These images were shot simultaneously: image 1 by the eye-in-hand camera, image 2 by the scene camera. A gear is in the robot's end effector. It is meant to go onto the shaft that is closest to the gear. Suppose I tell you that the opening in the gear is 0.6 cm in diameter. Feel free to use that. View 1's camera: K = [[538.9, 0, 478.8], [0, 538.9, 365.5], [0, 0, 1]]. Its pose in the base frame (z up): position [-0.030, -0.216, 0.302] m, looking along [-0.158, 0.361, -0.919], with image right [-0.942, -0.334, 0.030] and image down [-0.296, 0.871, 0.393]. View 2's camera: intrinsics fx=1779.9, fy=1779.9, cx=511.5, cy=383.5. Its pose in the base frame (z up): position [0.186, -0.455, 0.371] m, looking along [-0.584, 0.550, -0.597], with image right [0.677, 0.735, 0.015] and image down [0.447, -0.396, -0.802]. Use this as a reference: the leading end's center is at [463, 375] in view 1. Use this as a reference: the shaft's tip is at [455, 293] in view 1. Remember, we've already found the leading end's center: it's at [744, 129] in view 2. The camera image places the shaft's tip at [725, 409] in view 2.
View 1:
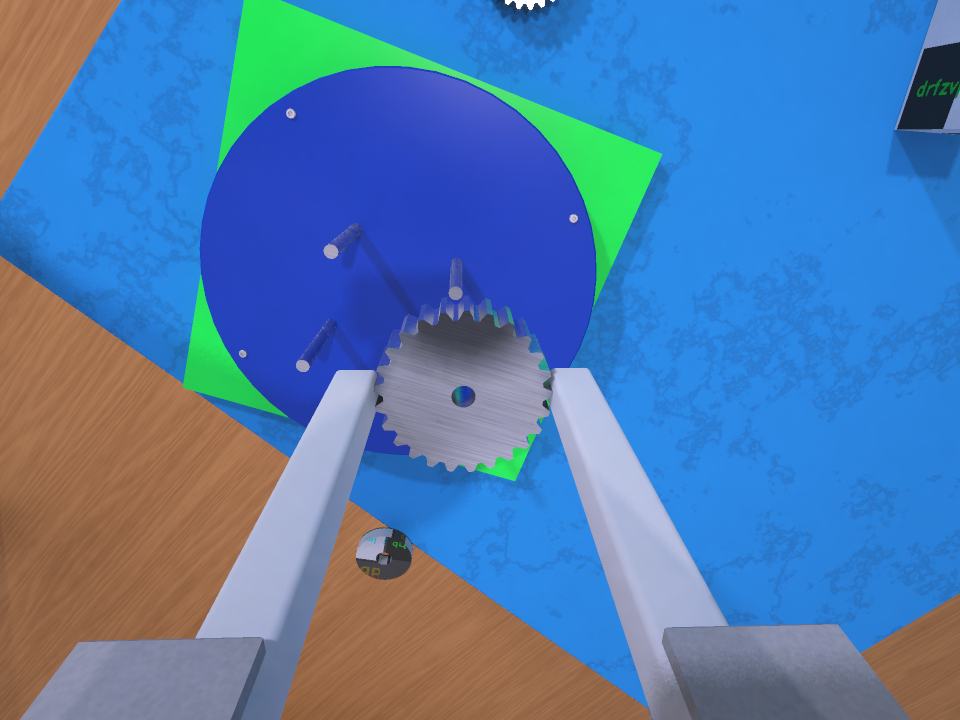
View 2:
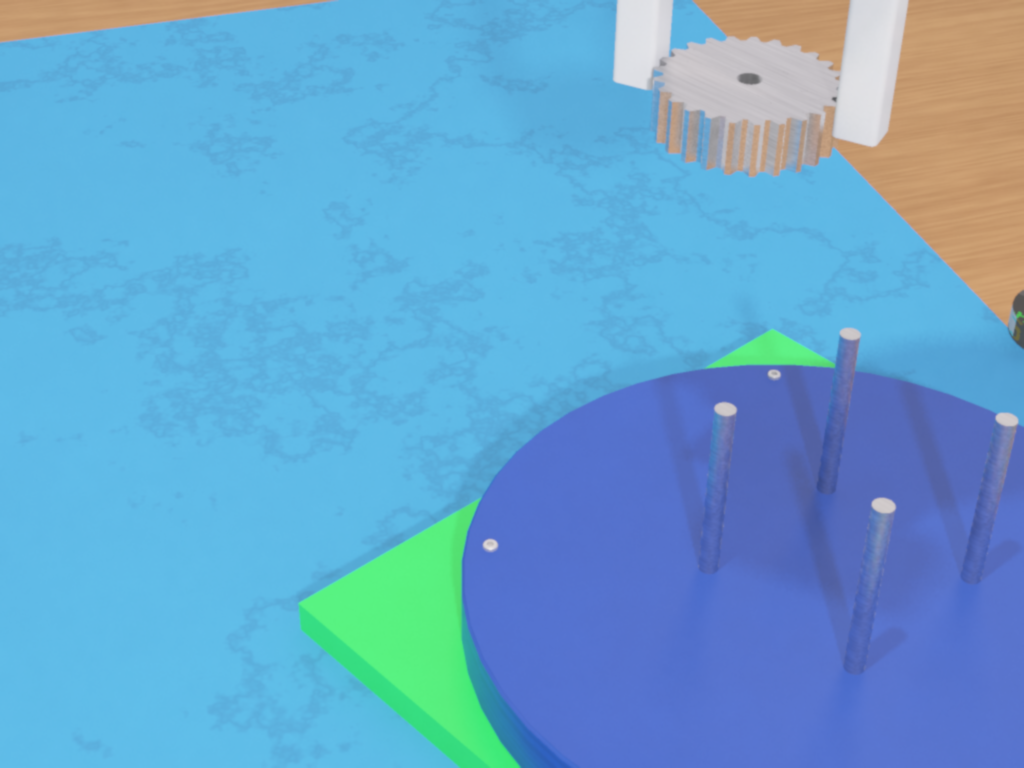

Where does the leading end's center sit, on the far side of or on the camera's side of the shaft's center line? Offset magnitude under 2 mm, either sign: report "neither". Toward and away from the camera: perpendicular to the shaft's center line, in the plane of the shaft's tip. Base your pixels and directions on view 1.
neither
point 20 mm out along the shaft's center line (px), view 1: [455, 307]
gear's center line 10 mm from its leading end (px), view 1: [463, 391]
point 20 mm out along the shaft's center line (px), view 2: [732, 347]
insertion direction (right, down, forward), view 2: [-0.01, 0.80, 0.60]
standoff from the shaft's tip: 82.1 mm
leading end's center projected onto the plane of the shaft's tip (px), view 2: [715, 405]
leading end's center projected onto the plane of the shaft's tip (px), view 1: [462, 293]
